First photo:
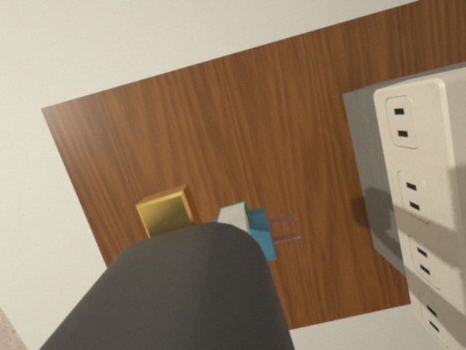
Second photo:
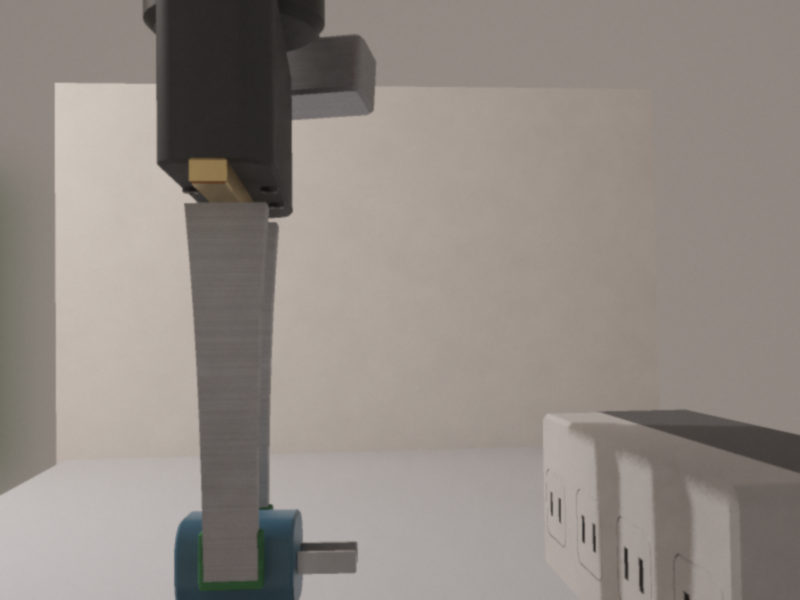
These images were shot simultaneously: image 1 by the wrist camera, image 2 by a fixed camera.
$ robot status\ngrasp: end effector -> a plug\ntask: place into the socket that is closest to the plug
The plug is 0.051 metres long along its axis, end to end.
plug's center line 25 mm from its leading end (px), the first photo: (258,234)
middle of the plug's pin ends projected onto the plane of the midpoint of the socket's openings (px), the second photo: (589,549)
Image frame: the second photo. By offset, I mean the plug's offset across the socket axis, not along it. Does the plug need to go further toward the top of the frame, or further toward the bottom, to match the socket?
Further toward the top
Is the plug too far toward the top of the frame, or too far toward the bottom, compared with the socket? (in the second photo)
Too far toward the bottom
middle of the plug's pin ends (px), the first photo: (297,226)
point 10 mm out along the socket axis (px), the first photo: (396,201)
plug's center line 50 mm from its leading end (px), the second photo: (188,560)
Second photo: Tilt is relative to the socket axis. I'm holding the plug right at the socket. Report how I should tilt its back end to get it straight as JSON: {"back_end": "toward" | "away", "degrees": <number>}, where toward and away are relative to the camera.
{"back_end": "toward", "degrees": 3.2}
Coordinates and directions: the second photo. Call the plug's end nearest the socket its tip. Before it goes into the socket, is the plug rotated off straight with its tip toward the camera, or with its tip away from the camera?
It's rotated with its tip toward the camera.
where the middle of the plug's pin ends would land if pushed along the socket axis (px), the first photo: (407,194)
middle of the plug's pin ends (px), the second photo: (357,556)
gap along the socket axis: 70.1 mm
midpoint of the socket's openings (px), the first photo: (412,196)
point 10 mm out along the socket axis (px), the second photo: (556,534)
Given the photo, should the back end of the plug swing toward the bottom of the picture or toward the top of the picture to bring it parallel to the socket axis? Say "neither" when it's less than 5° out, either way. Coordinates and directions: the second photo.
neither
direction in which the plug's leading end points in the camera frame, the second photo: [1.00, -0.02, 0.01]
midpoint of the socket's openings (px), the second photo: (588,533)
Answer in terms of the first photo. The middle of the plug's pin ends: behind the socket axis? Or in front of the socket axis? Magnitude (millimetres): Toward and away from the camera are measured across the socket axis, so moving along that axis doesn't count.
behind, 4.4 mm
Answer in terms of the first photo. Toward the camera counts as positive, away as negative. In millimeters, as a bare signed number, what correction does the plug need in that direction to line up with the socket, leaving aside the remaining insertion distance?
4.4
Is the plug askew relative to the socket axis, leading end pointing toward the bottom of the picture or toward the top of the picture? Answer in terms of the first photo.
down
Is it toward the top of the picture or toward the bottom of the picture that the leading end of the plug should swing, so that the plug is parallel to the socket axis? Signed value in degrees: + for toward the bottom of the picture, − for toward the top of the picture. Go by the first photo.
-2.9
